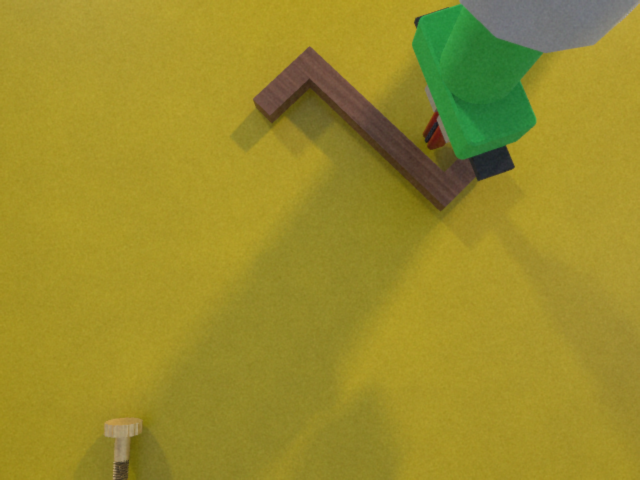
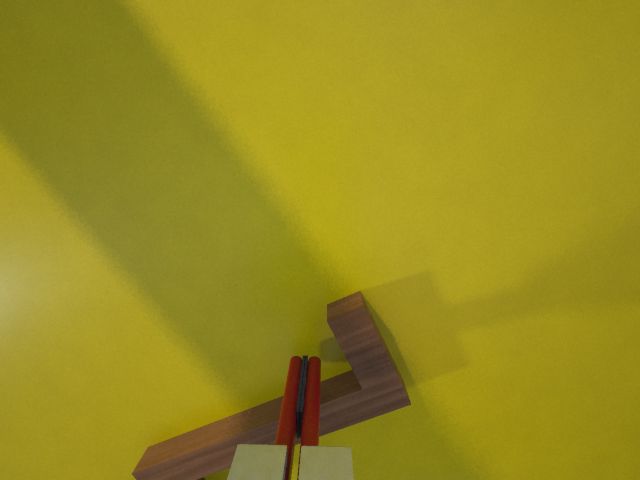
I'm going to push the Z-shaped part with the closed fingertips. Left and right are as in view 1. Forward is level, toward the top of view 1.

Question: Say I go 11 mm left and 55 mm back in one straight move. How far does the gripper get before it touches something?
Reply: About 10 mm
